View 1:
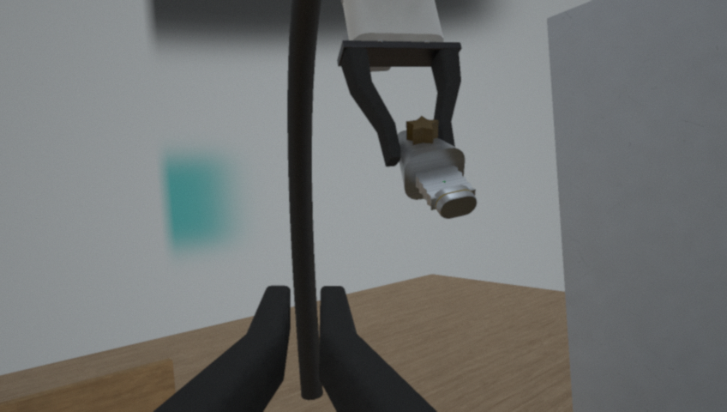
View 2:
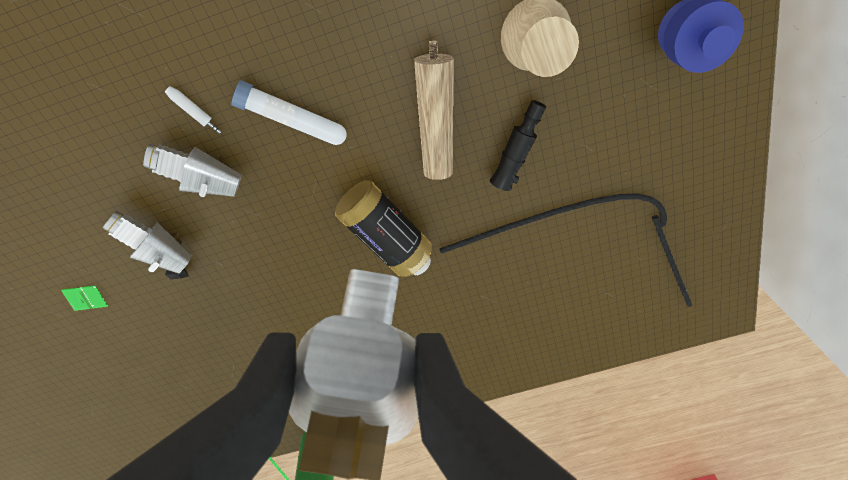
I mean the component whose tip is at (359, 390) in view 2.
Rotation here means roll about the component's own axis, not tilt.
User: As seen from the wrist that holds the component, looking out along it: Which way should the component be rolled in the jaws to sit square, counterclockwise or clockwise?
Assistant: counterclockwise
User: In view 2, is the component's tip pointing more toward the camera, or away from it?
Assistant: away
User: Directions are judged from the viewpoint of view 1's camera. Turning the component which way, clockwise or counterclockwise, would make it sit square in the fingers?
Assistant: clockwise
